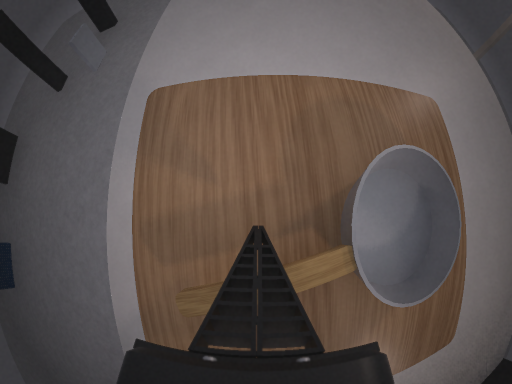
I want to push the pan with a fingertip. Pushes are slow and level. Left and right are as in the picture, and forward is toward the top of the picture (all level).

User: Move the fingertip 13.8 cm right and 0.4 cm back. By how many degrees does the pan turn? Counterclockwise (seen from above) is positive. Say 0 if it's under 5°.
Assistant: 0

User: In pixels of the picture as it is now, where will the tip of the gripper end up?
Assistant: [407, 228]

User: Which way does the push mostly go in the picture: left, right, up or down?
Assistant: right

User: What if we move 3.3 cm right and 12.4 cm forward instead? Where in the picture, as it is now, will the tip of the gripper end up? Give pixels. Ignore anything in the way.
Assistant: [292, 93]

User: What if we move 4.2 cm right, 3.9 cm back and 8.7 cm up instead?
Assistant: [368, 329]

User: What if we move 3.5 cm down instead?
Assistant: [258, 231]
